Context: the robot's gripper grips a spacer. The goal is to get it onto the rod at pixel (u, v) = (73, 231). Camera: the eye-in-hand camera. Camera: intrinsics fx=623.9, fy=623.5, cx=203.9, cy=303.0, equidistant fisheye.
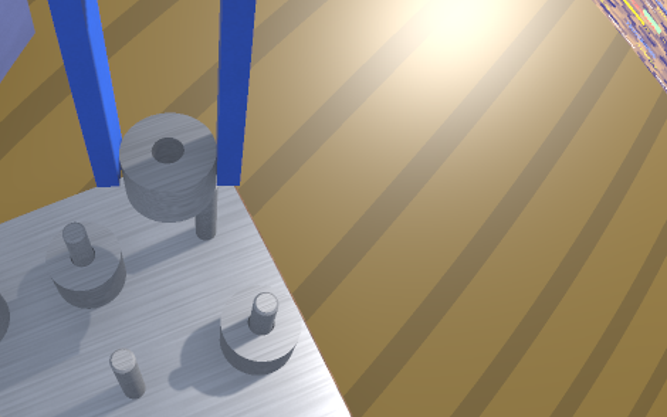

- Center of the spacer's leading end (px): (170, 184)
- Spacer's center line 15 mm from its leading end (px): (168, 155)
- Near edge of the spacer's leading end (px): (181, 221)
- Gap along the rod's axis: 19.2 mm
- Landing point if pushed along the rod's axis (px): (173, 215)
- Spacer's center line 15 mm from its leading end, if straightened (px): (168, 155)
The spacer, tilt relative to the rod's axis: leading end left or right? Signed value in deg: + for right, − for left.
0
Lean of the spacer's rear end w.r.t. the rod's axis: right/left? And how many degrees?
0°
